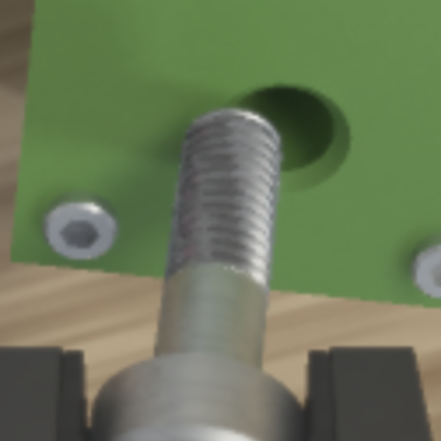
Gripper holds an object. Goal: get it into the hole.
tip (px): (232, 142)
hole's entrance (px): (280, 139)
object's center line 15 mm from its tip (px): (216, 282)
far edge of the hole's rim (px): (280, 181)
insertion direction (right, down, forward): [0.02, -0.55, 0.83]
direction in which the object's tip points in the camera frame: [0.09, -0.62, 0.78]
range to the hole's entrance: 16.5 cm
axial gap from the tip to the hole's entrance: 0.6 mm
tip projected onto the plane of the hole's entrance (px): (233, 137)
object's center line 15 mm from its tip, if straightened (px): (231, 270)
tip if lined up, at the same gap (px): (280, 143)
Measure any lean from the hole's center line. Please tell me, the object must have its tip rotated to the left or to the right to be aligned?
To the left.
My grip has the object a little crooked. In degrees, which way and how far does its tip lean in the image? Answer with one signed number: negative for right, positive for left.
-4°
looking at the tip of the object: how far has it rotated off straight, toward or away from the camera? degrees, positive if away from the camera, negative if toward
-5°
